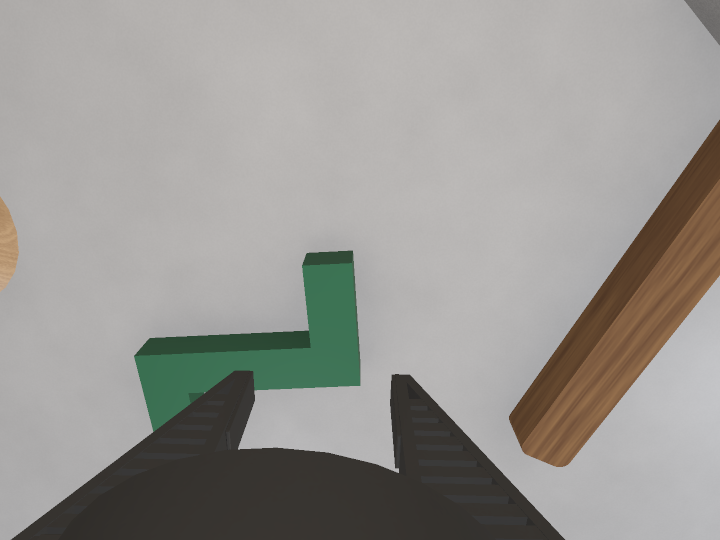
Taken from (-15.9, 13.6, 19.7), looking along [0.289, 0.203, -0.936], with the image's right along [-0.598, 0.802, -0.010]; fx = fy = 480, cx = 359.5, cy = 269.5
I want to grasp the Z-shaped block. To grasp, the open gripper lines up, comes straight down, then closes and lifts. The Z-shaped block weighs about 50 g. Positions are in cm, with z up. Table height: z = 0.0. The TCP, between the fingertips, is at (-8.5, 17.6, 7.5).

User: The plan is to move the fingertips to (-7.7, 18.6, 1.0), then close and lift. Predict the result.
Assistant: It's held firmly, and lifts cleanly.

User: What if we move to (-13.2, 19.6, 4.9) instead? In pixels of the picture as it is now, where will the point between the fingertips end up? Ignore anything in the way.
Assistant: (461, 275)

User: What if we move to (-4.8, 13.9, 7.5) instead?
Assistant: (154, 406)

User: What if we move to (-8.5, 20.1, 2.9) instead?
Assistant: (384, 353)

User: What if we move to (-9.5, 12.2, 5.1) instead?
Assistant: (208, 234)

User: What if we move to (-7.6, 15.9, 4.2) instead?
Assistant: (278, 326)

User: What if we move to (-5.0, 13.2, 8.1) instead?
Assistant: (129, 404)
